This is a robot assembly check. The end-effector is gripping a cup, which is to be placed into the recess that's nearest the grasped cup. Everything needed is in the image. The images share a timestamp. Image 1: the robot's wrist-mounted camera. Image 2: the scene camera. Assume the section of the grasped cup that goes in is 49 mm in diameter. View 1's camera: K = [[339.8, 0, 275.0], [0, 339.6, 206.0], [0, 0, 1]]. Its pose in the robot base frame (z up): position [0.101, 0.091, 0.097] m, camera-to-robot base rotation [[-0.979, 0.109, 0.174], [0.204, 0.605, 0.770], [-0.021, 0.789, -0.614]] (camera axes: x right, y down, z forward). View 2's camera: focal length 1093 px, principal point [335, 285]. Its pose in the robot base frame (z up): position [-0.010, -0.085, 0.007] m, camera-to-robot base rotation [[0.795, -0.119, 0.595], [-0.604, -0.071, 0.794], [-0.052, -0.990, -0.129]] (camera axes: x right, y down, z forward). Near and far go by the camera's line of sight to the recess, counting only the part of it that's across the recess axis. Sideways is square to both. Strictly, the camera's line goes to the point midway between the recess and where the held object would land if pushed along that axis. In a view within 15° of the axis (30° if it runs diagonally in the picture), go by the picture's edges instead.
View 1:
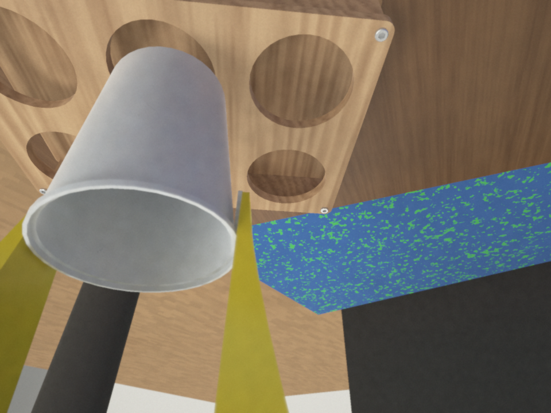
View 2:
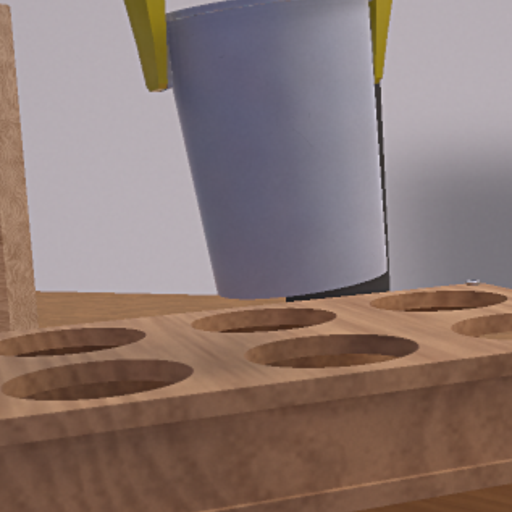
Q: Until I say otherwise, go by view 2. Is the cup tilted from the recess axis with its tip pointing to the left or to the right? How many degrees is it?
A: Right, 5 degrees
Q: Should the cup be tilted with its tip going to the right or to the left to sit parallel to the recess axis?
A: Left
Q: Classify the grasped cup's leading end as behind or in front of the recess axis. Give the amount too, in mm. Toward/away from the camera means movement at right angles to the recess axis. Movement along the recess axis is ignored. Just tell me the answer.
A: In front, 3.7 mm
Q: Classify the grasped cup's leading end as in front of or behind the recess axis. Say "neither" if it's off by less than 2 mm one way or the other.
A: In front
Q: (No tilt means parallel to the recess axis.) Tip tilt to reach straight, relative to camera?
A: 2° toward the camera.
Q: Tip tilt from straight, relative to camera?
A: 2° away from the camera.
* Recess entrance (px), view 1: [162, 74]
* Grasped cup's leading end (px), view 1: [169, 100]
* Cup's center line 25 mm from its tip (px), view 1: [162, 138]
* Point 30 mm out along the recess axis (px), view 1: [146, 113]
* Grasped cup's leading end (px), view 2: [302, 280]
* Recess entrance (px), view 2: [331, 349]
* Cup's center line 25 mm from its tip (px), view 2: [289, 193]
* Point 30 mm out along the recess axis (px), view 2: [326, 247]
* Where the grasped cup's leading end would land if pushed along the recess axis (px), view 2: [306, 353]
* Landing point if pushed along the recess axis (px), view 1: [179, 74]
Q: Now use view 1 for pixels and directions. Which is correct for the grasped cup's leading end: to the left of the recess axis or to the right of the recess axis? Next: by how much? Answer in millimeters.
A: Right, 6.8 mm
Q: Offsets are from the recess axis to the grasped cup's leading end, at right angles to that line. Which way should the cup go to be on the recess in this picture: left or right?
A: left
